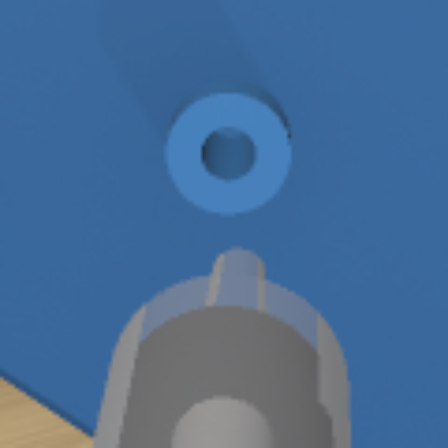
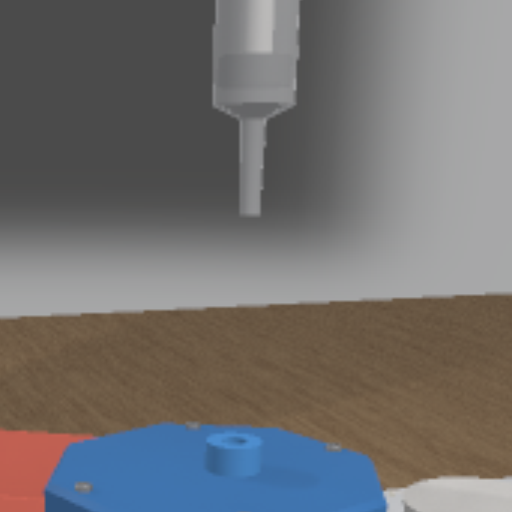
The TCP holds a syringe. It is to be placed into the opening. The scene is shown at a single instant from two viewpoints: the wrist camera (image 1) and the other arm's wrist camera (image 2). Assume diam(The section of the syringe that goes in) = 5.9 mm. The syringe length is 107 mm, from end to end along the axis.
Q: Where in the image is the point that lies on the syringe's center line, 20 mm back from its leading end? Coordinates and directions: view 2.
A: (252, 122)

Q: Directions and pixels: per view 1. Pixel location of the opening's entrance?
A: (228, 153)

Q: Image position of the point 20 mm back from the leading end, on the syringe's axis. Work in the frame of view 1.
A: (230, 366)

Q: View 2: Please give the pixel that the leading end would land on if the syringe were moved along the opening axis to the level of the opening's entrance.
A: (236, 445)

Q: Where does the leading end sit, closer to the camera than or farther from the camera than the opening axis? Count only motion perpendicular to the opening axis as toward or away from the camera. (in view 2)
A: closer

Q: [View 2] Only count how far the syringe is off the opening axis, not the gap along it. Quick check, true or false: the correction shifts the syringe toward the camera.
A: False

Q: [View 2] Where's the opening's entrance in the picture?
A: (234, 440)

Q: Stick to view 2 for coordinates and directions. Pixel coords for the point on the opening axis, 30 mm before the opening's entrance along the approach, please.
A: (240, 323)

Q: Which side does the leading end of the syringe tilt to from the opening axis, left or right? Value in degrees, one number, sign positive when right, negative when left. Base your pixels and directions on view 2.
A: 1

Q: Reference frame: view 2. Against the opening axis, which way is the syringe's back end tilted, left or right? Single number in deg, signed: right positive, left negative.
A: -1

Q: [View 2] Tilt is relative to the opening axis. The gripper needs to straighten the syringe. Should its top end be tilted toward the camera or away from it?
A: toward

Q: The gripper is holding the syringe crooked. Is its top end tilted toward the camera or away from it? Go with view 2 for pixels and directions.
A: away

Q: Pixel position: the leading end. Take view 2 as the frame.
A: (249, 214)

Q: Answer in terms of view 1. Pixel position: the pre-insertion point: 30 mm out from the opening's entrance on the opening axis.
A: (223, 228)

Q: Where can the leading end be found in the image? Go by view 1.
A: (238, 273)

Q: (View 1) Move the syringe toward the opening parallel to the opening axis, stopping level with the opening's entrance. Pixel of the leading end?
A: (244, 123)
